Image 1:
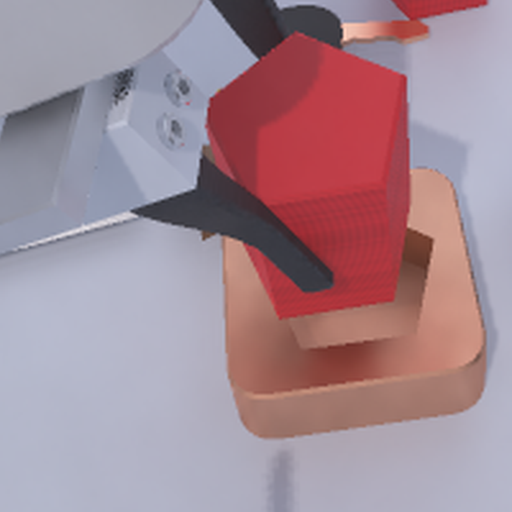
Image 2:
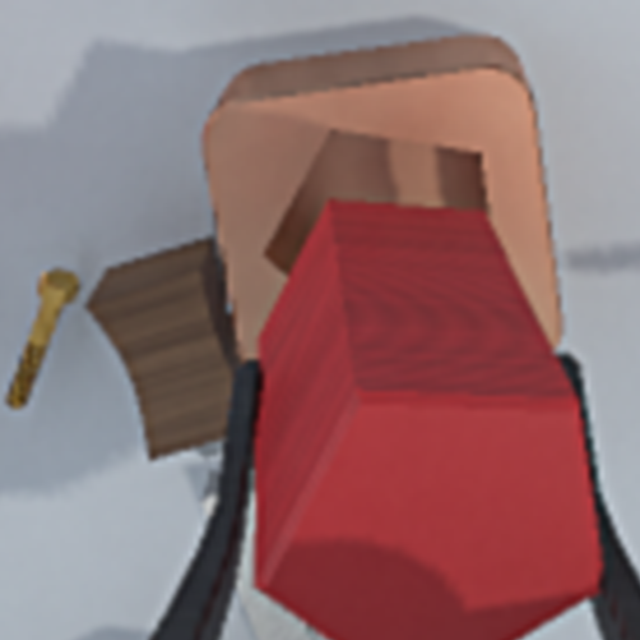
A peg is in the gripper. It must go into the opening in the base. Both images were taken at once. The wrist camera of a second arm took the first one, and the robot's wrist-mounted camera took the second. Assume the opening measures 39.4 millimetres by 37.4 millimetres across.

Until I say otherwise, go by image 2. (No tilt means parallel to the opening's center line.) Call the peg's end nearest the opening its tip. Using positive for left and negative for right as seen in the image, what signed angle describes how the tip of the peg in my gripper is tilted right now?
8°

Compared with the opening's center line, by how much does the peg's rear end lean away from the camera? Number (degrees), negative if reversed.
-1

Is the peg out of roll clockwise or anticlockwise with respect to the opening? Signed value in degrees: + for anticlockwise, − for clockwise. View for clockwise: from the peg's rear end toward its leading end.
1

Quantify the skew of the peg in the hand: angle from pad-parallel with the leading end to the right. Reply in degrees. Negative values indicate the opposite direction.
-8

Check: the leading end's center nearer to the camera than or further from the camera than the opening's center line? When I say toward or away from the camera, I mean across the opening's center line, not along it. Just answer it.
Further

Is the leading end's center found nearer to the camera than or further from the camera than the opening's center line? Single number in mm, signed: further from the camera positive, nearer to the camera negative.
4.0

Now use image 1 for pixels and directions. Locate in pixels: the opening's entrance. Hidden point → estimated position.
(350, 274)

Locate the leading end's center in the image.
(327, 241)

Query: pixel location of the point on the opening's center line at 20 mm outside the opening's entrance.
(344, 221)

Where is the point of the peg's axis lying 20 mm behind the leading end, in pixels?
(319, 194)

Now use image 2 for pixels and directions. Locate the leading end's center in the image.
(391, 302)

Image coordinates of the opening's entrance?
(388, 236)

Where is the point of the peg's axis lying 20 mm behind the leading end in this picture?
(409, 381)

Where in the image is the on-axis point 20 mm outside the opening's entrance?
(386, 301)

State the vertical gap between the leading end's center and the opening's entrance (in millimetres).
13.5 mm

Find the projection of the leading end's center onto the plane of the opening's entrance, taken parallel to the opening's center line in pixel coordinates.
(392, 259)

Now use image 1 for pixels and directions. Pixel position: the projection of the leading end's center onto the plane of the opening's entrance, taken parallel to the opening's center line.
(332, 276)

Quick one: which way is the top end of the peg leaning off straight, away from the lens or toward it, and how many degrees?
Toward the lens, 8°

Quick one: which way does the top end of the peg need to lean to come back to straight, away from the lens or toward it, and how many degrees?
Away from the lens, 8°
